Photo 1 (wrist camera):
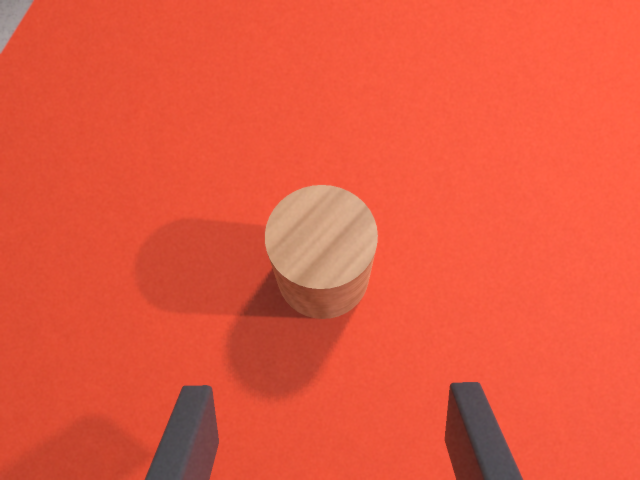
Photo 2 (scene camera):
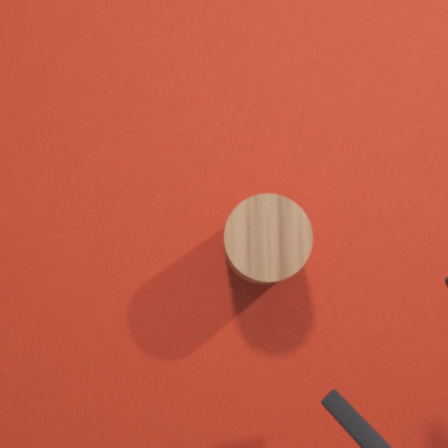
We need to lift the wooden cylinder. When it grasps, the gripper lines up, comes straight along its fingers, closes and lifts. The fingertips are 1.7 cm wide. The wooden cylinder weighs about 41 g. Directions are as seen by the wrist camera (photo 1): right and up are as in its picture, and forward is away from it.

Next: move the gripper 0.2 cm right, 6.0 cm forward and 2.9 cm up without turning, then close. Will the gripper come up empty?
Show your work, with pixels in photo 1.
Open fingertips: (253, 283) and (410, 280)
Their height above the table: 4.0 cm
Way in: clear.
The fingers overlap it by 0.8 cm from their tips.
They meet a corner or a slope.
That's too steep for friction to hold.
Answer: Yes
